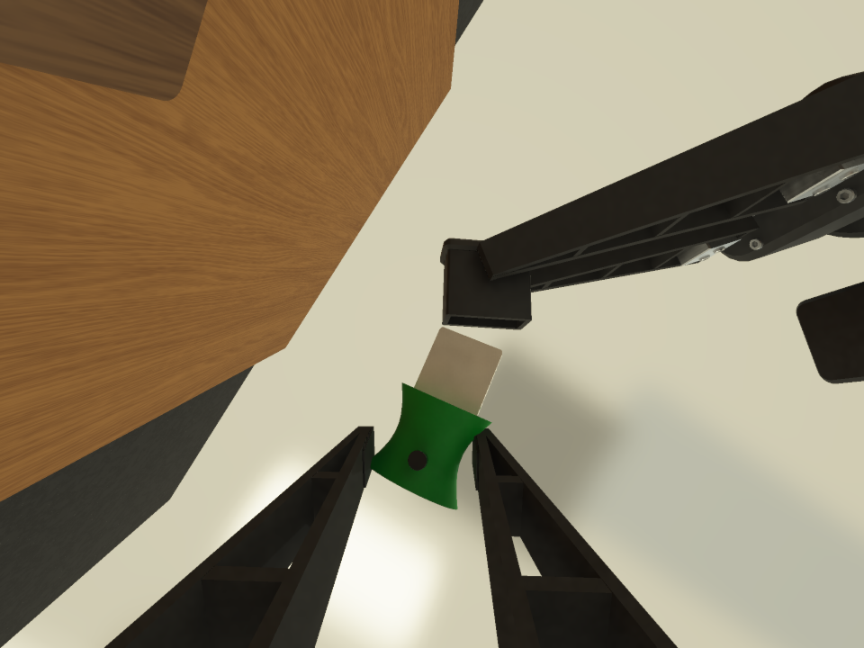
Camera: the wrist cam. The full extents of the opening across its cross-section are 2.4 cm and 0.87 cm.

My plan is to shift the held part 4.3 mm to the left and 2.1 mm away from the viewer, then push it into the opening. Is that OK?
Not yet. That move goes the wrong way. Tilt the held part's rear end 21.9 degrees to the right and 3.7 degrees toward the viewer, pivoting on its tip. Roll it 13.1 degrees clockwise, as seen from its rear end. Move the held part 4.3 mm to the right and 2.1 mm away from the viewer. Then push it straight in.
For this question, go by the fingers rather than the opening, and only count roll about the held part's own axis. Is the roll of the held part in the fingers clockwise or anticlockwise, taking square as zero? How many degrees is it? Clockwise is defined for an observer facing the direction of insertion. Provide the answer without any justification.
7.7 degrees anticlockwise
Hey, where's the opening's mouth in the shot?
(485, 322)
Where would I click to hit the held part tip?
(472, 339)
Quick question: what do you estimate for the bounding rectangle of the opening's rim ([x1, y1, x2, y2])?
[447, 316, 525, 328]
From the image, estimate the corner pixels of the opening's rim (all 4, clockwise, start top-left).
(450, 316), (525, 321), (517, 328), (447, 323)
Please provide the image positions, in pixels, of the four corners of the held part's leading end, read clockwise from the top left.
(442, 326), (501, 350), (501, 353), (444, 330)
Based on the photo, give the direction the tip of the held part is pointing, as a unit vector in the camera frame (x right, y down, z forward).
[0.40, -0.90, 0.15]
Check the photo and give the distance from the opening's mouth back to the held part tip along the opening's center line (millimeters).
6.5
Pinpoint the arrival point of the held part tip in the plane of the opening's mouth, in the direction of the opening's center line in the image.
(472, 320)
